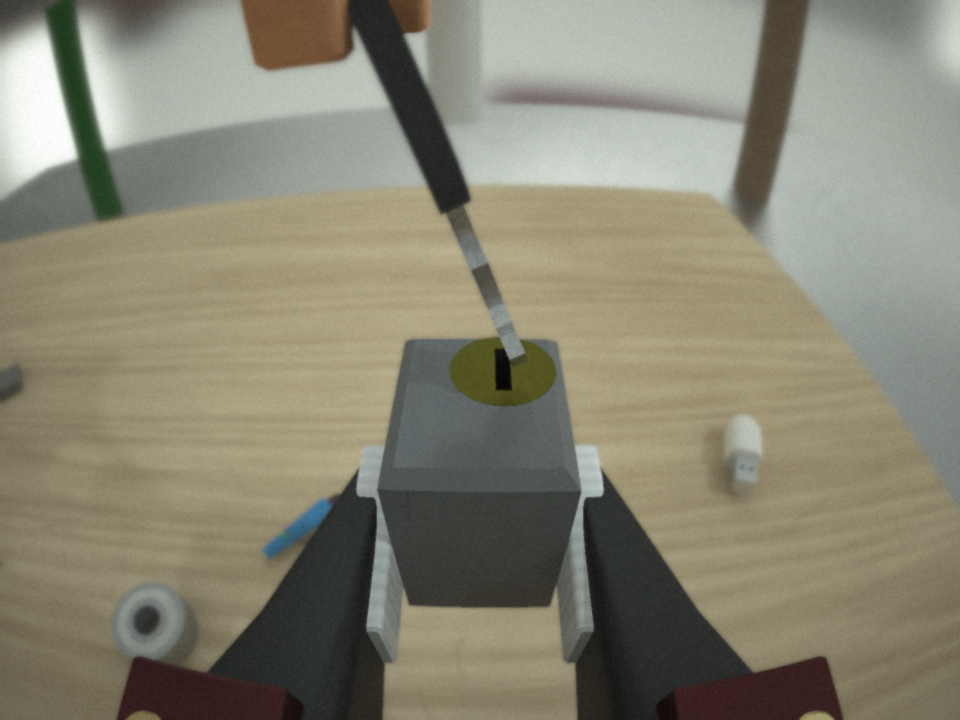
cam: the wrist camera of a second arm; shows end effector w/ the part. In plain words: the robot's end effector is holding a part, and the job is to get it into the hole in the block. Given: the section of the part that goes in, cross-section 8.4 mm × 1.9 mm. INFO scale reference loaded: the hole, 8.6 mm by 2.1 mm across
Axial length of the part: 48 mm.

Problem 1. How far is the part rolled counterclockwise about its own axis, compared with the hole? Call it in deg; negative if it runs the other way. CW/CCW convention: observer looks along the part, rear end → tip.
13
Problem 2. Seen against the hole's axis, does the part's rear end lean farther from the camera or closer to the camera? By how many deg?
2° closer
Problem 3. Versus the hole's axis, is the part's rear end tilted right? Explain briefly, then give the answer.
Tip at [517, 358]
30 mm back along its center line: [418, 130]
If it were straight, that would be at [529, 111]
The difference has a component of 110.1 px left
At about 10.55 px/mm, that's 110.1 / 10.55 = 10.4 mm
Its rear end leans asin(10.4 / 30) = 20° that way, so its tip points right
Answer: No
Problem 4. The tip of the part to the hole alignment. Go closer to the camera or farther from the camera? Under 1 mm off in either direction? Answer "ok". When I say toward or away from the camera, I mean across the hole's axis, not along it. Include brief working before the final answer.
Tip at [517, 358], hole at [502, 368]
Gap along the axis ≈ 4.6 mm
Pushed straight in, it lands at [515, 385]
Its miss has a component of 16.2 px closer to the camera
Scale that way ≈ 5.0 px/mm
Offset = 16.2 / 5.0 = 3.2 mm
Answer: Farther
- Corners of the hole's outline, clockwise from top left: [494, 348], [509, 349], [512, 390], [495, 390]
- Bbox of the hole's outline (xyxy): [494, 348, 512, 390]
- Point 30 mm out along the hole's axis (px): [509, 146]
